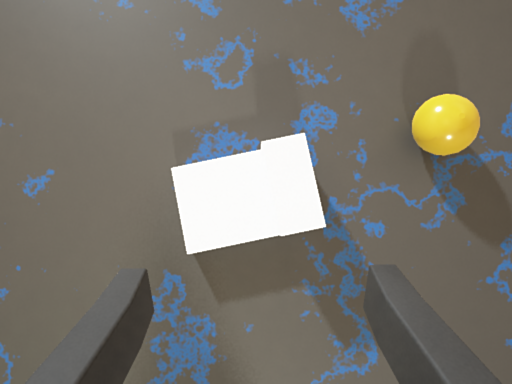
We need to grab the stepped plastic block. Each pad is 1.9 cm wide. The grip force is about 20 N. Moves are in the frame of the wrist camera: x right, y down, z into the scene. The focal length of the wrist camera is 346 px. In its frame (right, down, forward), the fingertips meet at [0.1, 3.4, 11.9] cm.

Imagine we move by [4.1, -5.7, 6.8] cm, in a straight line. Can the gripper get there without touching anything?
Yes.
